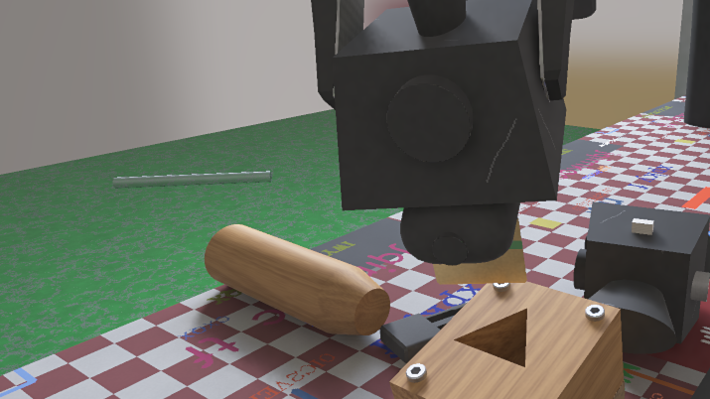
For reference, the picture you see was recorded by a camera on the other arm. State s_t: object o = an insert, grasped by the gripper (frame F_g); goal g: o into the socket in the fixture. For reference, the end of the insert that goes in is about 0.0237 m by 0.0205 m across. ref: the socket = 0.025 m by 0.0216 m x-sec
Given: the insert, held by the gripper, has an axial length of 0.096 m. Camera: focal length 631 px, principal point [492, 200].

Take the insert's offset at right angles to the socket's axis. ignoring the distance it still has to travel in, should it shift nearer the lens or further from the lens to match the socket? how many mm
further from the lens, 2.2 mm

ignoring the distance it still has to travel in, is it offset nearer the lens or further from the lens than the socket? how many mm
nearer the lens, 2.2 mm

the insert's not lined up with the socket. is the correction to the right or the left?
to the right

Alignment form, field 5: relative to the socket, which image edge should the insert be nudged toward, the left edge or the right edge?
Right edge

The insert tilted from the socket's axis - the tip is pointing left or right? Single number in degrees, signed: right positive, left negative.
0

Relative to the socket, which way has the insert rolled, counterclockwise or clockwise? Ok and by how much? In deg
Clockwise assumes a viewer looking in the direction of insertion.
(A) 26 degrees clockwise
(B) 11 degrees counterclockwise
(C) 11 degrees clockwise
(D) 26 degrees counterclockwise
D

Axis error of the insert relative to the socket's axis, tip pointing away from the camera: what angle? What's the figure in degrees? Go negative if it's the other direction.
0
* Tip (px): [486, 268]
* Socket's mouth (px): [501, 337]
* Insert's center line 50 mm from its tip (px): [454, 91]
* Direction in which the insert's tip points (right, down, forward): [0.14, 0.86, 0.49]
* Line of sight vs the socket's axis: 48 degrees
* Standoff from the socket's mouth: 26.6 mm
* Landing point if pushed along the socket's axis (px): [499, 343]
